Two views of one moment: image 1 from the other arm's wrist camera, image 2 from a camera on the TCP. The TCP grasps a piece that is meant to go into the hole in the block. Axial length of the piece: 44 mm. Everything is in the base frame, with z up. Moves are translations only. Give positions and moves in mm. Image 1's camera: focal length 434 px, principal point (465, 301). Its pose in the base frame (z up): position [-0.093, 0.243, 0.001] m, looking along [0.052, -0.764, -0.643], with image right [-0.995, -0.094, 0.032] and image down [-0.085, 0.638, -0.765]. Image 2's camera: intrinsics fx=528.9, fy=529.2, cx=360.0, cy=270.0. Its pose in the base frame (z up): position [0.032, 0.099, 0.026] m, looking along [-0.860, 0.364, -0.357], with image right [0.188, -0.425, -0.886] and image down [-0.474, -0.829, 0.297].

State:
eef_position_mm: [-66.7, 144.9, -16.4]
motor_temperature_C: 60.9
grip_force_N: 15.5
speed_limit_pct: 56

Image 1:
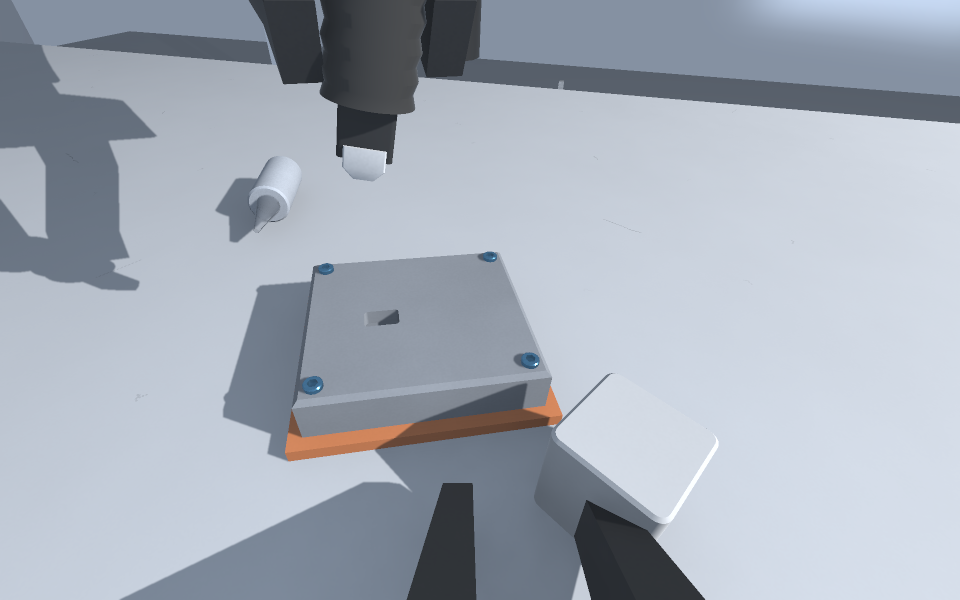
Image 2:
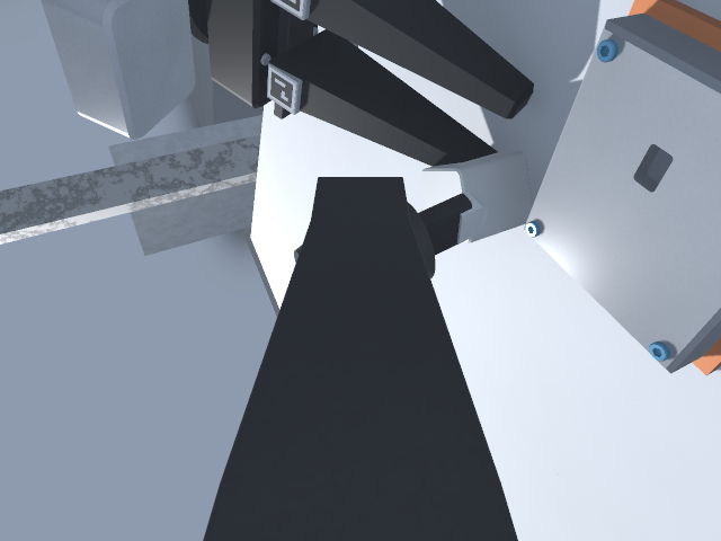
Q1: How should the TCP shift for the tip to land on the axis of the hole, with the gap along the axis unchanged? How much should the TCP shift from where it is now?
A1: [1.2, -4.4, 0.0]
